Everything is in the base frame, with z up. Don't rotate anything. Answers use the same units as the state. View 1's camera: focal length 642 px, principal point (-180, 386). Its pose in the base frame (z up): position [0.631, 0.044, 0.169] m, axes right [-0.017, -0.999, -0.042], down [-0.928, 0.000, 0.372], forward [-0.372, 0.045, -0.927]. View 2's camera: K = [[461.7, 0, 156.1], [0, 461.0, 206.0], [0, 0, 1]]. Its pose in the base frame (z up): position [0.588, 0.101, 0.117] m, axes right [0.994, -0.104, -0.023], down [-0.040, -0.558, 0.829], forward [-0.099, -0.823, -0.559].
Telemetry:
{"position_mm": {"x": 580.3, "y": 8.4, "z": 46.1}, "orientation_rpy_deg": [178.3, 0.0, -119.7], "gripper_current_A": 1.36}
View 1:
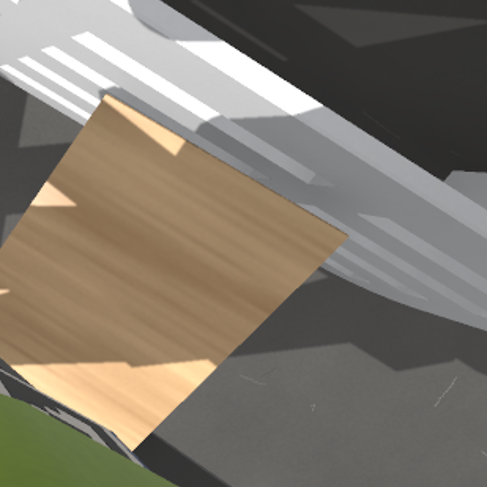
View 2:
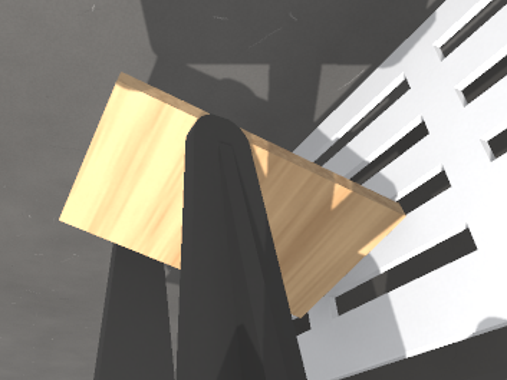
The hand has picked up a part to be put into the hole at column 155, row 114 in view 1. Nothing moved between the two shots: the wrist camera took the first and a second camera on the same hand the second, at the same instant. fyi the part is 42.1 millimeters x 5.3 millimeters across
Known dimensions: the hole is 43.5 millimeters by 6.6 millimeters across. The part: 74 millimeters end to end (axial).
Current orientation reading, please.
[178.3, 0.0, -119.7]
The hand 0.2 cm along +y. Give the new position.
{"x": 580.3, "y": 10.4, "z": 46.1}
